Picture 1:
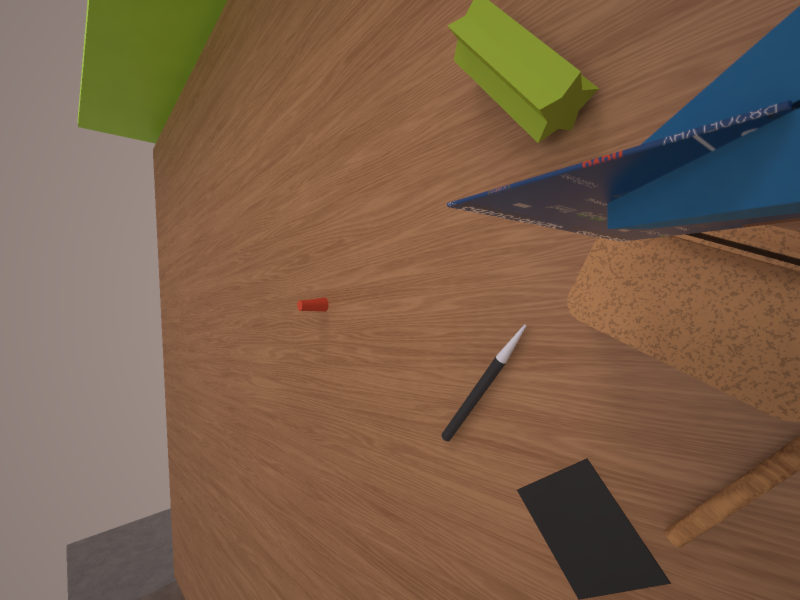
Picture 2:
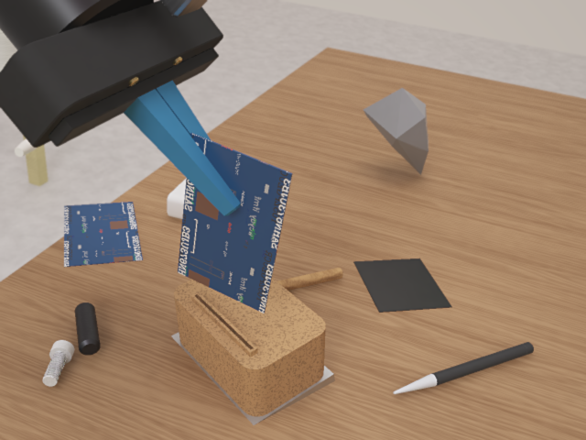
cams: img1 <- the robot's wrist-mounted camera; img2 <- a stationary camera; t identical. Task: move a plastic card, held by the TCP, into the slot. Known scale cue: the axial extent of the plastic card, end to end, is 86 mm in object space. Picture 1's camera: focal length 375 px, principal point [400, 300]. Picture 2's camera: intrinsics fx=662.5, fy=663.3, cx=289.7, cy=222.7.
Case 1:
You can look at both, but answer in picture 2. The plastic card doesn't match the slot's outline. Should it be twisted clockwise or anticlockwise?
clockwise
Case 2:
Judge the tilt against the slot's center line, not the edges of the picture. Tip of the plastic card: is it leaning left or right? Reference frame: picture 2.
Left.
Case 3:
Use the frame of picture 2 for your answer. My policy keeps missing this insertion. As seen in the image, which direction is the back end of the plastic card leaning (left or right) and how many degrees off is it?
Right, 9.6 degrees
